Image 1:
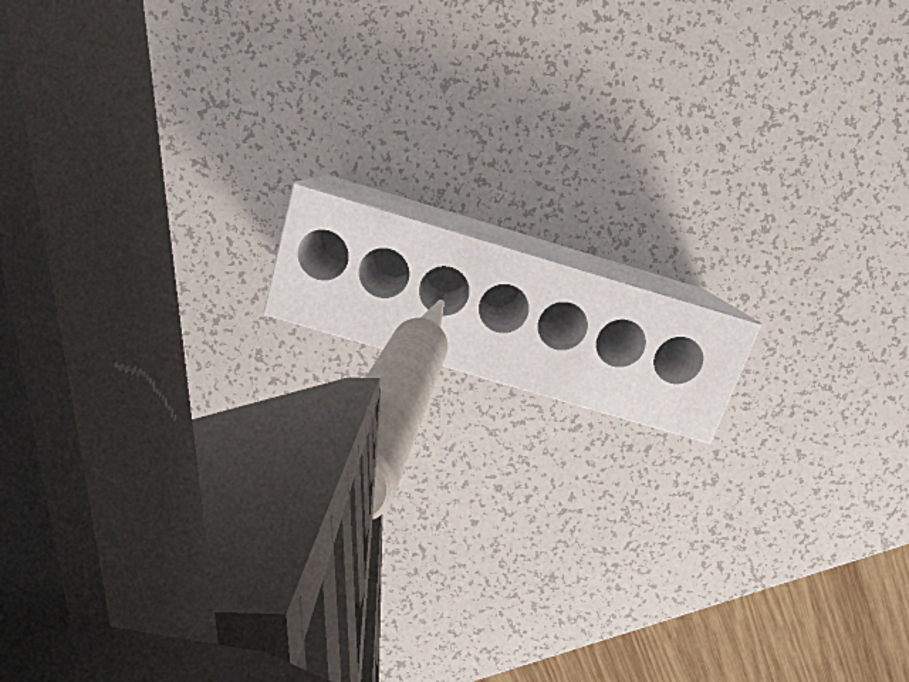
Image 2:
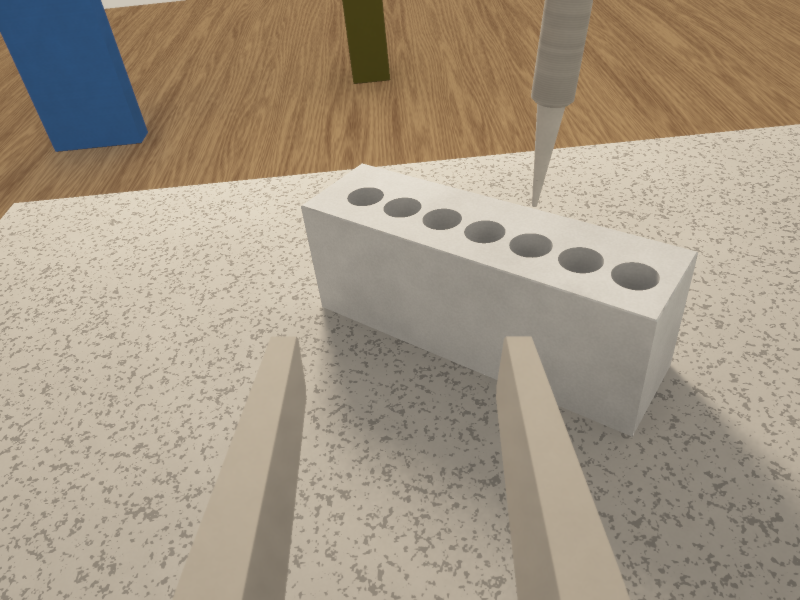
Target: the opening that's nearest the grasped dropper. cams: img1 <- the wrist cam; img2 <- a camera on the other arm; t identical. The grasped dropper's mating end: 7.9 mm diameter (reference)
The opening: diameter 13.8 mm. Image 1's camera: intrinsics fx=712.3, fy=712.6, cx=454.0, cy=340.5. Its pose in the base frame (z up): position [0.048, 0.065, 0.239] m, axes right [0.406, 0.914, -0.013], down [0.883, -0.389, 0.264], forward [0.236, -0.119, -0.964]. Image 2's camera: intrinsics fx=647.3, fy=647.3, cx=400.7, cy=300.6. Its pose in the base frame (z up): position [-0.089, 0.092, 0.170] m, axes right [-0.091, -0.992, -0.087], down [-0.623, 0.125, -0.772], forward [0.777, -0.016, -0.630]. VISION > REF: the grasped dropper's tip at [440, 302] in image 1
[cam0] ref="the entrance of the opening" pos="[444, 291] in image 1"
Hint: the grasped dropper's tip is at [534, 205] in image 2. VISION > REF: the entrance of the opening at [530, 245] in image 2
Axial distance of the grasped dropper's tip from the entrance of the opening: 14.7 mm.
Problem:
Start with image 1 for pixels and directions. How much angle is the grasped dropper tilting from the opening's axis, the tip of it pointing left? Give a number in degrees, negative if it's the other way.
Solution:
-6
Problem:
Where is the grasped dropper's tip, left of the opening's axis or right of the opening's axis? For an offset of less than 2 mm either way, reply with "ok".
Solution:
ok
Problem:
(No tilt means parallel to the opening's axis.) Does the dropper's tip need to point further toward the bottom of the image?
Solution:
Yes
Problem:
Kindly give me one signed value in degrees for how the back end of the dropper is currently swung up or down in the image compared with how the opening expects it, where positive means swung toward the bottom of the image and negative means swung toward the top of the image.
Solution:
+3°
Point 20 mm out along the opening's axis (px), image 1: [442, 307]
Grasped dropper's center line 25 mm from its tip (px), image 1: [426, 332]
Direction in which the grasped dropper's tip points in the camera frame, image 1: [0.11, -0.31, 0.95]
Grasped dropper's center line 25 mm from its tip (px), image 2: [547, 128]
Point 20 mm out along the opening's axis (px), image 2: [533, 190]
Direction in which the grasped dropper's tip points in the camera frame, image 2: [-0.02, 0.78, 0.62]
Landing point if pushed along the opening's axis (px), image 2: [532, 245]
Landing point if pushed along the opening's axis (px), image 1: [442, 291]
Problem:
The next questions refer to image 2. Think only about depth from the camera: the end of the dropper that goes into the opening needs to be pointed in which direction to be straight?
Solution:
Away from the camera
